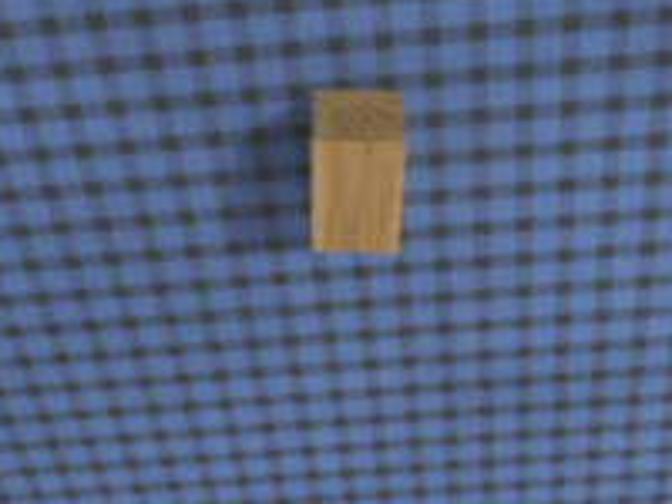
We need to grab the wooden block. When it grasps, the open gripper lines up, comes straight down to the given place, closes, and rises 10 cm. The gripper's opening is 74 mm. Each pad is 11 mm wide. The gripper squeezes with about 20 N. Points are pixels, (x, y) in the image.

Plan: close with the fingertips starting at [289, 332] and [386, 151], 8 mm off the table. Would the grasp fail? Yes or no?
Yes
